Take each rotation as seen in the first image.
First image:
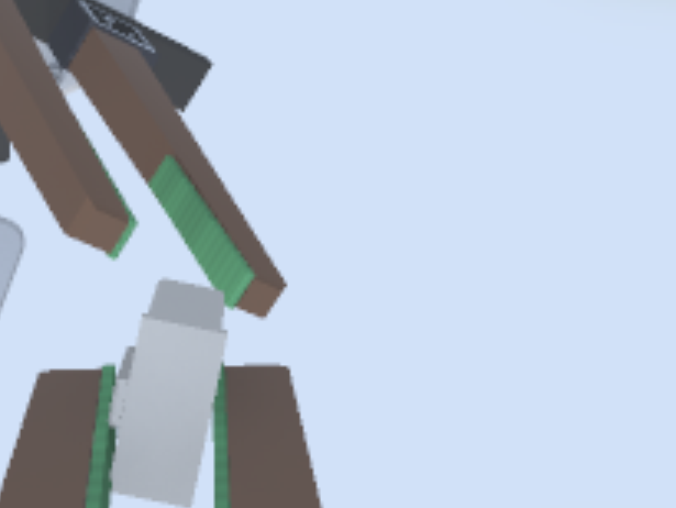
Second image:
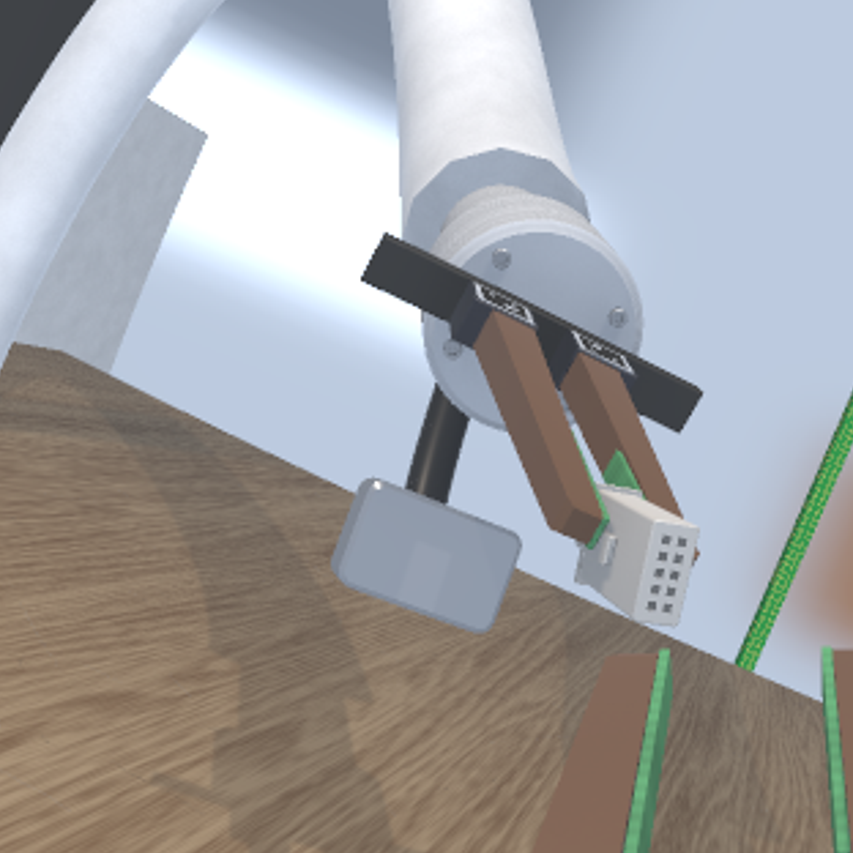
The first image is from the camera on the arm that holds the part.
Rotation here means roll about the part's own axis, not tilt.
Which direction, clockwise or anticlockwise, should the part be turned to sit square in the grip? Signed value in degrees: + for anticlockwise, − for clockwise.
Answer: +13
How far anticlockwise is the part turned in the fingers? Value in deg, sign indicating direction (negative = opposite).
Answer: -13
